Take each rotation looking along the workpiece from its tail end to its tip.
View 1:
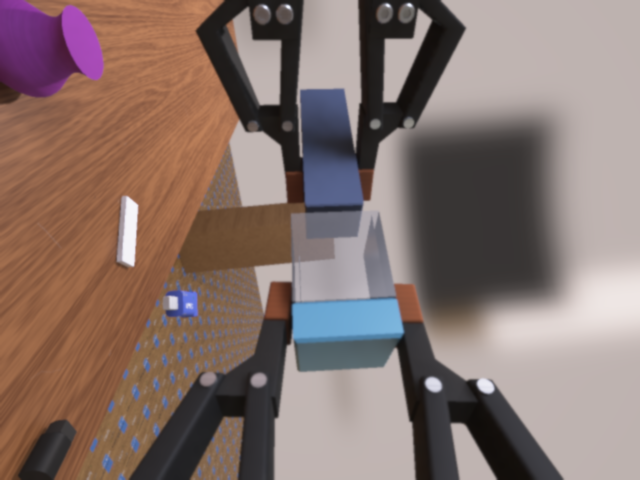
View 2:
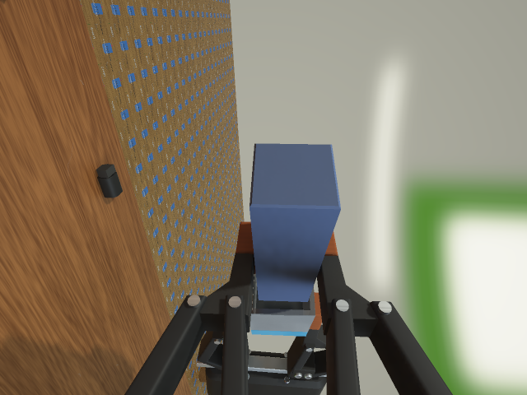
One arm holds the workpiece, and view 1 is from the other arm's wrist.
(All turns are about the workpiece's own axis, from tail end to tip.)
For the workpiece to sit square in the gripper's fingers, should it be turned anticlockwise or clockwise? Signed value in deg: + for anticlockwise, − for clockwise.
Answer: 0
